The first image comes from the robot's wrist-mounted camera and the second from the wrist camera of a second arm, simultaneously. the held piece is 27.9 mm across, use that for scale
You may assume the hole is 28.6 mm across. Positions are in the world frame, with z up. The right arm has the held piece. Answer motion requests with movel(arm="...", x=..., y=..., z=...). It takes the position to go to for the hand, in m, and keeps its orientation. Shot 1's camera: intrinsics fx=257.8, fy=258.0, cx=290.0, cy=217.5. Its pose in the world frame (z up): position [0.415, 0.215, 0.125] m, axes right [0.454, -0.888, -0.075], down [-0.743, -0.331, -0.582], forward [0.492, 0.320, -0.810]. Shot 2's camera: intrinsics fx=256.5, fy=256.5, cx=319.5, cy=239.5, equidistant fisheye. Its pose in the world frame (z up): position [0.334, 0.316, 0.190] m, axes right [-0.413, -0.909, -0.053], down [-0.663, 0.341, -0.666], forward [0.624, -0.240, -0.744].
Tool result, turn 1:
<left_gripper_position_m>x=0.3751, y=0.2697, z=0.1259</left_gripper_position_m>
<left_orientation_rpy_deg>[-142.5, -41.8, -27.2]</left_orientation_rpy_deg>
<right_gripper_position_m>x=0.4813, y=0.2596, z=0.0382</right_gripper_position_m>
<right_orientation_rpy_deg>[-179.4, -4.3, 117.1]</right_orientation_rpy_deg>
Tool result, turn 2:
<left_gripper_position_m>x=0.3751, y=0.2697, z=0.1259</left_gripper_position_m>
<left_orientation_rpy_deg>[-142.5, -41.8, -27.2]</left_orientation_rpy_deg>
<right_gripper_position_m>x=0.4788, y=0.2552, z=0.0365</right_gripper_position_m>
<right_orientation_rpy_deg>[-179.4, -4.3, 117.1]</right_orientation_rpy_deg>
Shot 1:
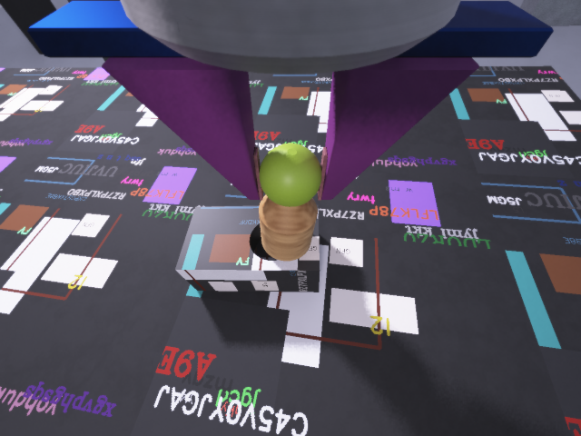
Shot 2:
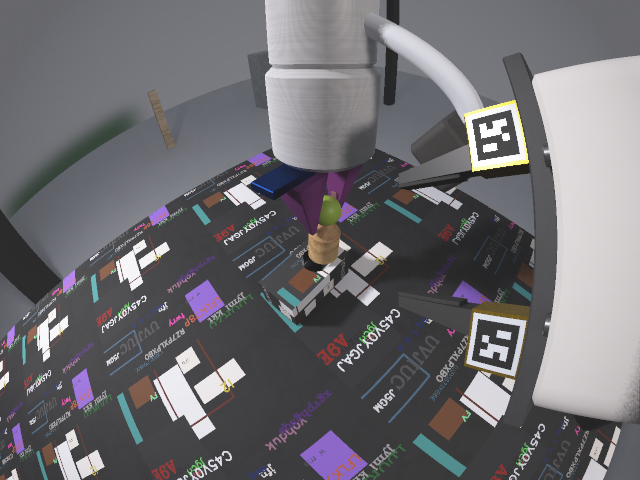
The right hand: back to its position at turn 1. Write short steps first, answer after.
Now at x=0.4788, y=0.2552, z=0.0365
Move by x=0.0025, y=0.0044, z=0.0017
x: 0.4788 + 0.0025 = 0.4813
y: 0.2552 + 0.0044 = 0.2596
z: 0.0365 + 0.0017 = 0.0382
So: movel(arm="right", x=0.4813, y=0.2596, z=0.0382)
